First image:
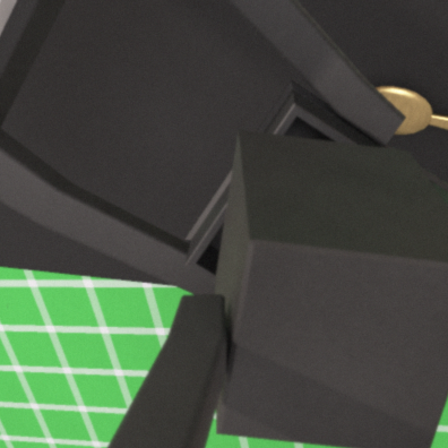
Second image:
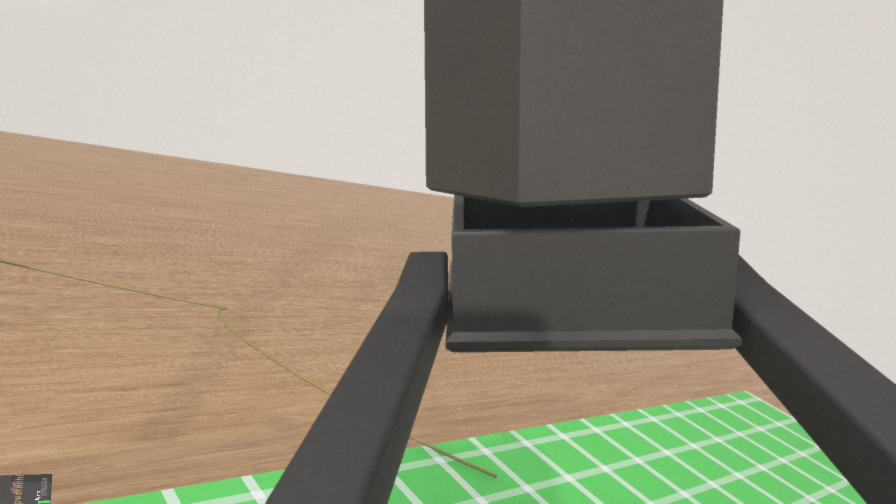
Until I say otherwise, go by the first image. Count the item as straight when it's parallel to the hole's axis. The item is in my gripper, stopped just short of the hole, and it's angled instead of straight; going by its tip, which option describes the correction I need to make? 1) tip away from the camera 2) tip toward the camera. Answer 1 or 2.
1
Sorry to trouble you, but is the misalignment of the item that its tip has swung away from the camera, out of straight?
No
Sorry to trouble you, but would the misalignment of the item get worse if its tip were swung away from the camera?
No
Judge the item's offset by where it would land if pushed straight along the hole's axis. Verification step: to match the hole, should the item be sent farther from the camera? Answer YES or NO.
YES
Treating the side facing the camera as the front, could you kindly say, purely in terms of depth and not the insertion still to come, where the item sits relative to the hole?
In front of it
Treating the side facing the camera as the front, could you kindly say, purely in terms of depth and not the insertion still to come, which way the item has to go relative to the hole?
Toward the back
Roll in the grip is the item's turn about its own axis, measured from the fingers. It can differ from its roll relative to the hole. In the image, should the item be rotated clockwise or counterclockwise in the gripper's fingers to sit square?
counterclockwise
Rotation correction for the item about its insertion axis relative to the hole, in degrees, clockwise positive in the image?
+25
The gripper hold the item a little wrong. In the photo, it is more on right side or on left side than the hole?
Left side
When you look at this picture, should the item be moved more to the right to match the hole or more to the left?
right
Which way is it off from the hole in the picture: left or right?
Left
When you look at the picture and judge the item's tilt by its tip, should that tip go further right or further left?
The tip should go further right.
